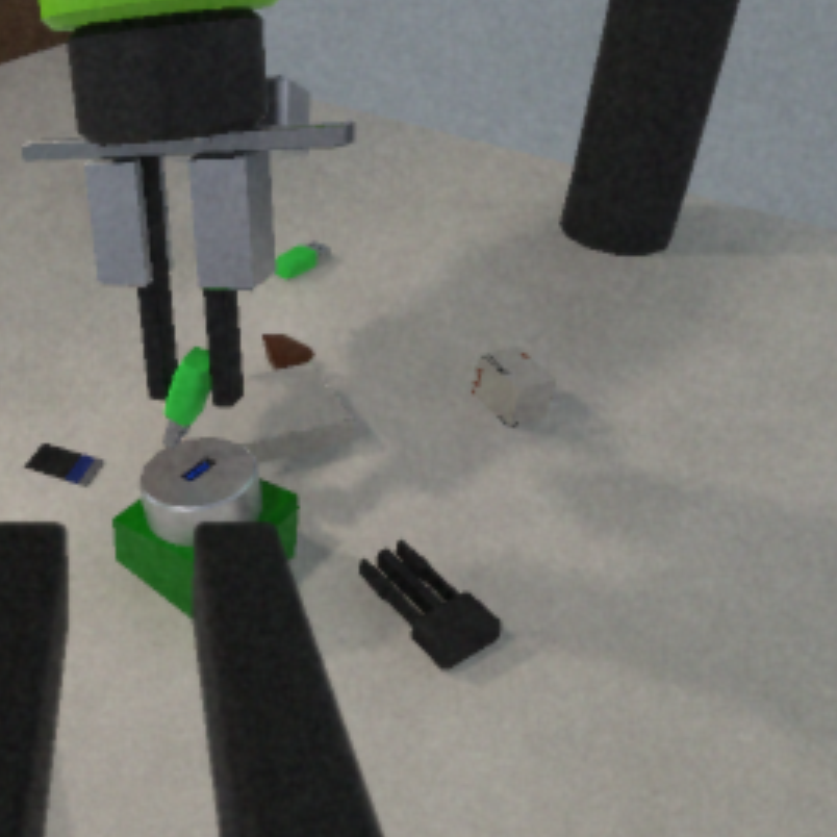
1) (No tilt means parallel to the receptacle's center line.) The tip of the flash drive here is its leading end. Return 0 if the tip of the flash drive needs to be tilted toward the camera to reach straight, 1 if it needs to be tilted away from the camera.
0

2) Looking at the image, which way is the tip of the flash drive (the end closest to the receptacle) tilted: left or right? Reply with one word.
left

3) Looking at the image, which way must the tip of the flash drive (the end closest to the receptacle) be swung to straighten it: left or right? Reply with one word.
right

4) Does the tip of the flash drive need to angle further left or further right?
Further right

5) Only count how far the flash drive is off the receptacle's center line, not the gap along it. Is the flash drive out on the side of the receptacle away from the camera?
Yes

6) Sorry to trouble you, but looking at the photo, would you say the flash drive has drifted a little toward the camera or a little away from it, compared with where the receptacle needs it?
away

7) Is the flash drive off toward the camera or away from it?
away

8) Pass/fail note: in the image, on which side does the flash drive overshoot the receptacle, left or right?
Left
